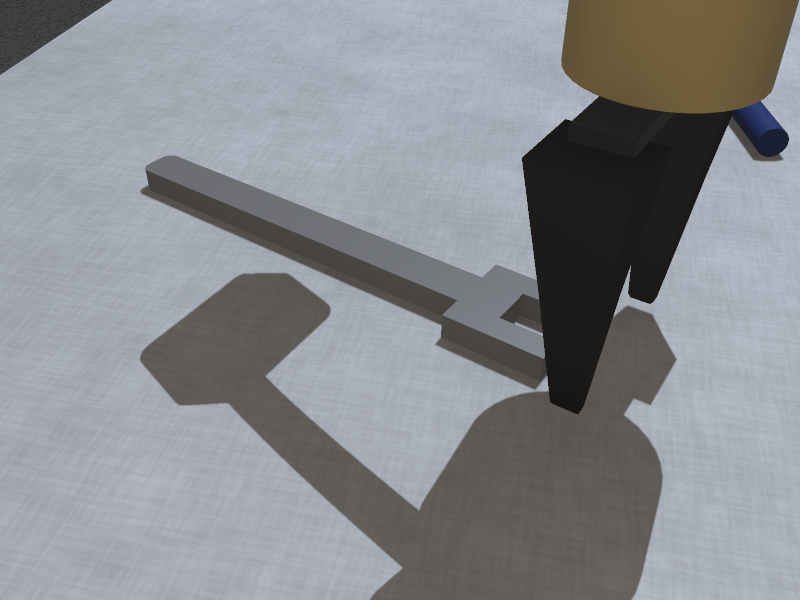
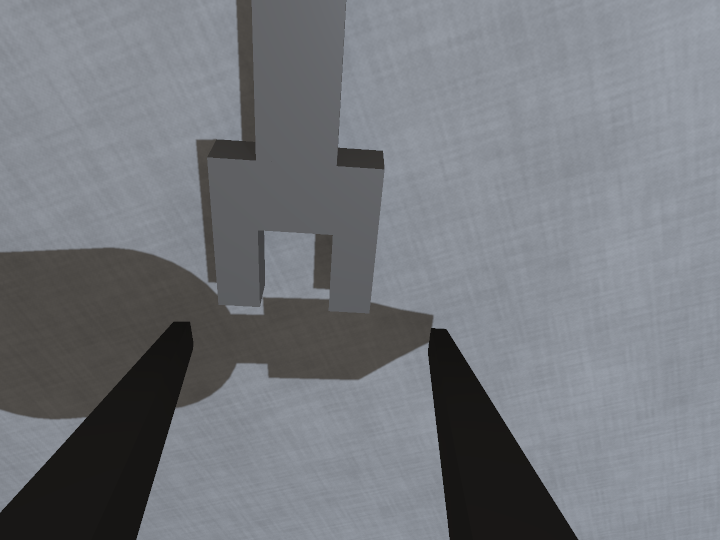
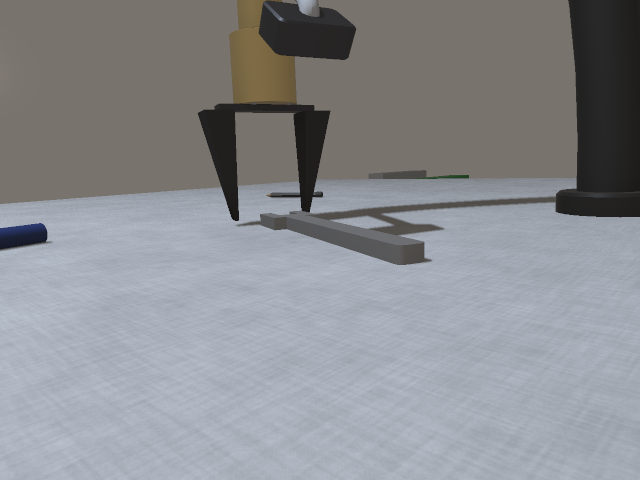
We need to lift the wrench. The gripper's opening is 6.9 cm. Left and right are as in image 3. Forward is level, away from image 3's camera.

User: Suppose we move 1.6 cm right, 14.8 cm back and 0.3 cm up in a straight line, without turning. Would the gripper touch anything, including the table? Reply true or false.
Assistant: true
